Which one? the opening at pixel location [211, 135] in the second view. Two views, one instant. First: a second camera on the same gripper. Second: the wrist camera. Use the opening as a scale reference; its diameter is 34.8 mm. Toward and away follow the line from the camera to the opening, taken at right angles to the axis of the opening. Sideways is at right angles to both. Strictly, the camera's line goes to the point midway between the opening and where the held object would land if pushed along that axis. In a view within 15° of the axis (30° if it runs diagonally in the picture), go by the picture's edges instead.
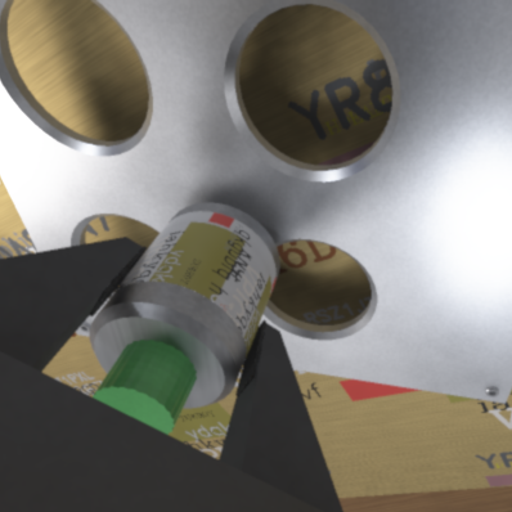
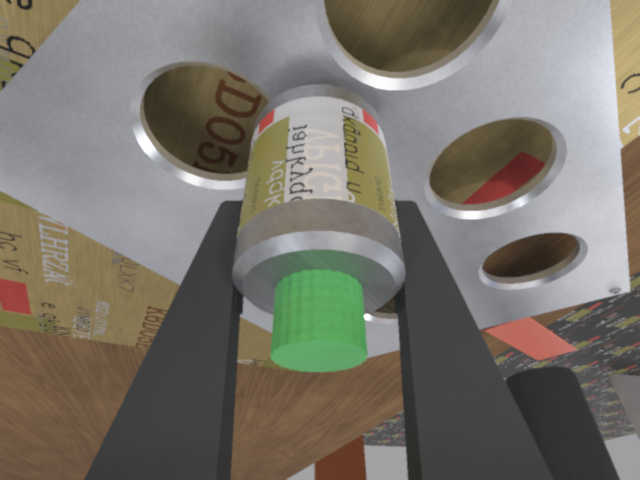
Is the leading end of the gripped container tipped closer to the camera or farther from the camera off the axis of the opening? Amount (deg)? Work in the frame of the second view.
3 degrees closer
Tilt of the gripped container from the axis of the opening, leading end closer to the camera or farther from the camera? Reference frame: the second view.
Closer
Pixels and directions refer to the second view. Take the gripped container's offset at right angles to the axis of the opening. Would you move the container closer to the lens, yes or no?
No
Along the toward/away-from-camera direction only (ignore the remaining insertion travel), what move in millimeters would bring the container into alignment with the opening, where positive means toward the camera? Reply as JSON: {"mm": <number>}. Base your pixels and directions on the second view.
{"mm": -7}
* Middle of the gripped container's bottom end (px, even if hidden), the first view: (224, 250)
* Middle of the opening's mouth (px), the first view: (311, 294)
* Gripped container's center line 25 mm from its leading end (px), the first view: (191, 311)
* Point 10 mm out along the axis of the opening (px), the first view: (303, 317)
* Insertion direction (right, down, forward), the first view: [0.18, -0.66, 0.73]
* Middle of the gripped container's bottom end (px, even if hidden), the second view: (318, 137)
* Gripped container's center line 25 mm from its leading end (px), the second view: (318, 216)
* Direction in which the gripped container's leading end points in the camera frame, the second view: [-0.01, -0.81, 0.59]
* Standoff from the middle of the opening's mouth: 3 mm
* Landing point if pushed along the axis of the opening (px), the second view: (318, 129)
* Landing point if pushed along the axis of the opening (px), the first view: (229, 243)
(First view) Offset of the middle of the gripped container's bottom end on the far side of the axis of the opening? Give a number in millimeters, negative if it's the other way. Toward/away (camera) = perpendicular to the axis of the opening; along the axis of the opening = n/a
-4
